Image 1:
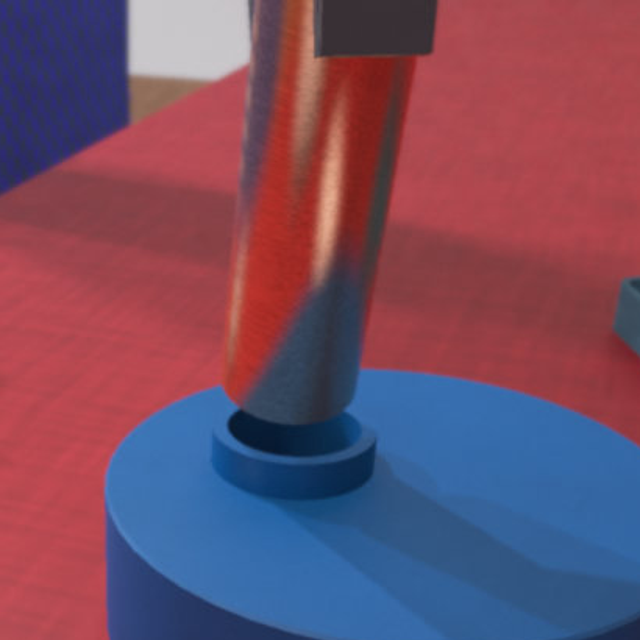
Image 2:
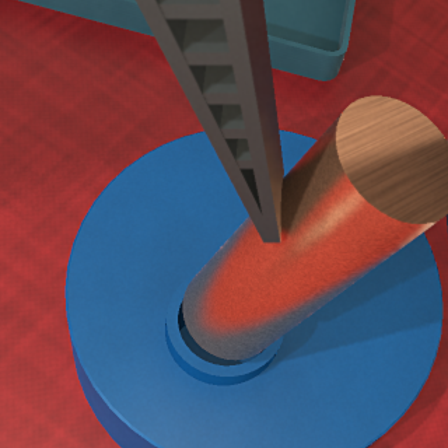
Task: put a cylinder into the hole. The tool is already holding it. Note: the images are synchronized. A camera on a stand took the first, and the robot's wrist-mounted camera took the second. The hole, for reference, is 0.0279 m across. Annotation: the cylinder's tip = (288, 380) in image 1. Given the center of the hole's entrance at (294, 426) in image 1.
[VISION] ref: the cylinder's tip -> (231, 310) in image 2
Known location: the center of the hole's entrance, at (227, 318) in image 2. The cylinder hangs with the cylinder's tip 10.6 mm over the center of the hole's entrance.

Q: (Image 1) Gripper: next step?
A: Tilt the cylinder's top 3.5 degrees left and 14.2 degrees to the far side, pivoting on its leading end. Shift the cylinder 2 mm right and 1 mm to the far side. Then guide it straight in.
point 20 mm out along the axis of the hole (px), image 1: (299, 336)
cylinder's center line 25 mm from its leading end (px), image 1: (302, 277)
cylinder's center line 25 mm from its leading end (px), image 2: (268, 277)
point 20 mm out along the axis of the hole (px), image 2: (236, 290)
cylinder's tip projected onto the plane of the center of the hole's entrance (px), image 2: (227, 324)
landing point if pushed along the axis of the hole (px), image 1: (285, 427)
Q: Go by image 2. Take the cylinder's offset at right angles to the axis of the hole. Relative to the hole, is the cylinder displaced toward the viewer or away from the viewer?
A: Toward the viewer
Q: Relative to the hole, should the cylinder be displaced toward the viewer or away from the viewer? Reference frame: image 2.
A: Away from the viewer
